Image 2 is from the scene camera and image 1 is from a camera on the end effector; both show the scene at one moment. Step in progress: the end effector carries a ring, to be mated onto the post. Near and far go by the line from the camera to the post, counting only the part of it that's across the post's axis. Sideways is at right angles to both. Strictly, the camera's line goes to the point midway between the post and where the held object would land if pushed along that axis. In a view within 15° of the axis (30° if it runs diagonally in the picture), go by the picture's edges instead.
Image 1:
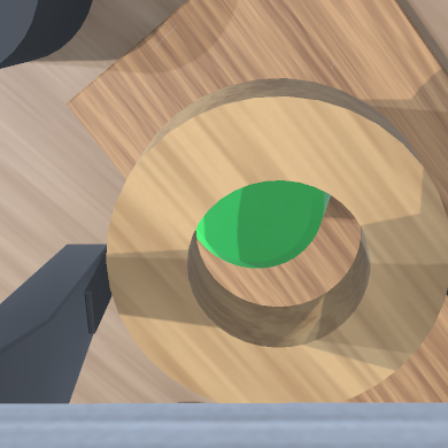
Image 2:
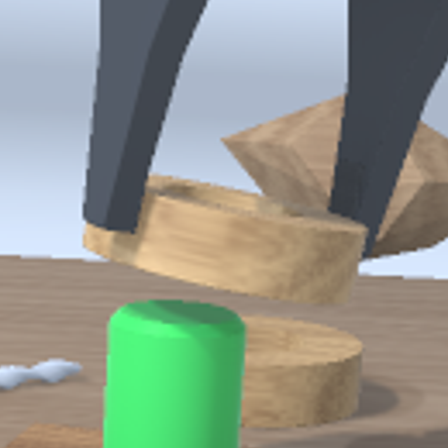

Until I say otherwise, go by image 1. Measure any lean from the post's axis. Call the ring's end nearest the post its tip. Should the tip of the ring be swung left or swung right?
It should be swung right.
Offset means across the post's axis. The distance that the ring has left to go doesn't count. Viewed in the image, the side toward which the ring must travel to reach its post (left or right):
Left
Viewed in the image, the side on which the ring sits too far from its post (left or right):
Right
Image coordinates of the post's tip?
[249, 204]
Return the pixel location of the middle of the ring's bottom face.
[278, 233]
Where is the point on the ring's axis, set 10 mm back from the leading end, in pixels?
[278, 257]
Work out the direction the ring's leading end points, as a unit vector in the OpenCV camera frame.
[0.01, -0.37, 0.93]
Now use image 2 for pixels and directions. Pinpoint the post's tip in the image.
[178, 312]
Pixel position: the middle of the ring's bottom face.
[215, 271]
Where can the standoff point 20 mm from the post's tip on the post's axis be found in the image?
[185, 206]
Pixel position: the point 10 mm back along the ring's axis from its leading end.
[227, 219]
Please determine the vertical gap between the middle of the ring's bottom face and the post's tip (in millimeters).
7.6
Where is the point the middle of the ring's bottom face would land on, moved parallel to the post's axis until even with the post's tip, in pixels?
[212, 311]
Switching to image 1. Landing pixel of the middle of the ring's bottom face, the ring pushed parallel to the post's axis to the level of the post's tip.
[285, 219]
